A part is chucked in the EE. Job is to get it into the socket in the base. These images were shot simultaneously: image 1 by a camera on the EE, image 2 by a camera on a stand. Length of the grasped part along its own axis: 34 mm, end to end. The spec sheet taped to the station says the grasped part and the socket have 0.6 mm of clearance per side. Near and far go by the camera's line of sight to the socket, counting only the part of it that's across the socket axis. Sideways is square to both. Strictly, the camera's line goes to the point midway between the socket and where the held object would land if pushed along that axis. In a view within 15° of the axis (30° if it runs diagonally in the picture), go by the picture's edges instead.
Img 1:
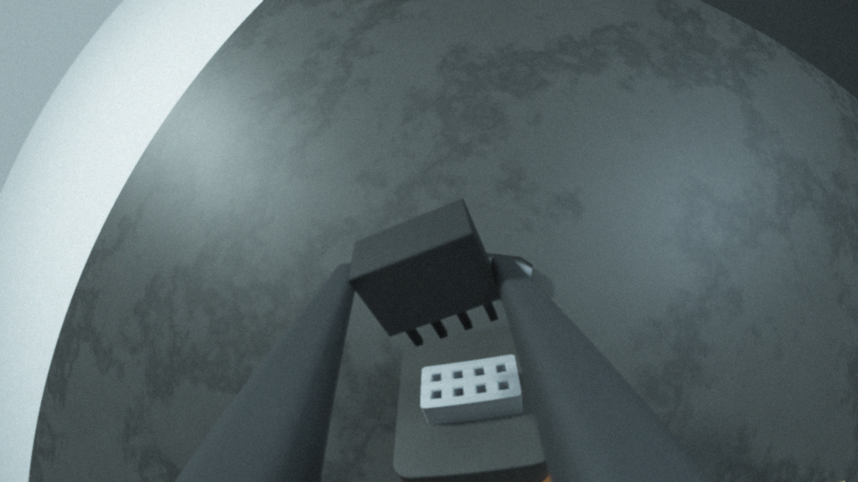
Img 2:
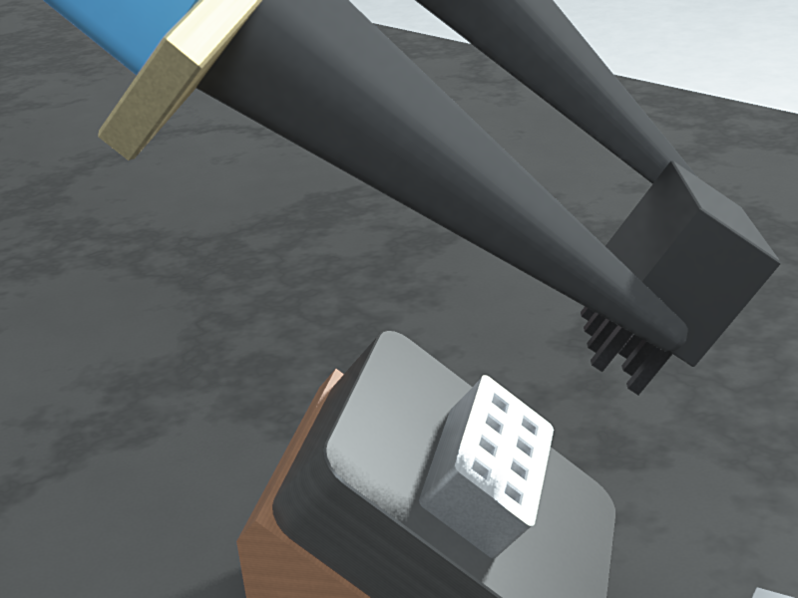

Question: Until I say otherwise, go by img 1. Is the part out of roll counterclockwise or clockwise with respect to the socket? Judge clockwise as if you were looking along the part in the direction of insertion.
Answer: Counterclockwise
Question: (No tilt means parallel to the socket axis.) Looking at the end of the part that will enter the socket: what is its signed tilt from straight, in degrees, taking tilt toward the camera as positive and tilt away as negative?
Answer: -3°
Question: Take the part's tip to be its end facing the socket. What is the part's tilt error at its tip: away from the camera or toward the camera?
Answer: The tip is off by 3° away from the camera.
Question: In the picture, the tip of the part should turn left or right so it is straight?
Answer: left
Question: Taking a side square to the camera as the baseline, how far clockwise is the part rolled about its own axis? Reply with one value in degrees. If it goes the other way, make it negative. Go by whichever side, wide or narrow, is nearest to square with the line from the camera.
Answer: 15
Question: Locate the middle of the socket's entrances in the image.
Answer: (469, 381)
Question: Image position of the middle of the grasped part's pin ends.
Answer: (454, 321)
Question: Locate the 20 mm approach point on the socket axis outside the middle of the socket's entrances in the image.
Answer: (460, 344)
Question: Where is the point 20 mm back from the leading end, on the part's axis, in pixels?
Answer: (428, 276)
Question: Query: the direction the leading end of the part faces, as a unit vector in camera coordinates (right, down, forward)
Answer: [0.39, 0.75, 0.53]
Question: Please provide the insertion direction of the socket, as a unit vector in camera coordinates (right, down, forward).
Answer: [0.21, 0.84, 0.50]
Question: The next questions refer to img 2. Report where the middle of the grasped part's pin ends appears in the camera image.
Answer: (607, 351)
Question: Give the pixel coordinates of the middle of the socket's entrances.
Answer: (507, 446)
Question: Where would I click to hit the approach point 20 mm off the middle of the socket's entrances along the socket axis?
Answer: (571, 384)
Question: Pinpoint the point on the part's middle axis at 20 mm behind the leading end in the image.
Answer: (673, 269)
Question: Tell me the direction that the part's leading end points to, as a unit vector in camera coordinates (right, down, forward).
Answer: [-0.54, 0.77, 0.34]
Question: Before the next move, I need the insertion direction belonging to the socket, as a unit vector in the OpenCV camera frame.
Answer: [-0.57, 0.65, 0.50]
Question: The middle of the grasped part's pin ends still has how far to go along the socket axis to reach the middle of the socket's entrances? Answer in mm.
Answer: 30 mm
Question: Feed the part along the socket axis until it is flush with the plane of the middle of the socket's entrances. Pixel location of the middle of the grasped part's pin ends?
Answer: (508, 447)
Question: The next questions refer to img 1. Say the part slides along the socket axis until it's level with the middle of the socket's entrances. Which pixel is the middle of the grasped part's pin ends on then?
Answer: (469, 380)
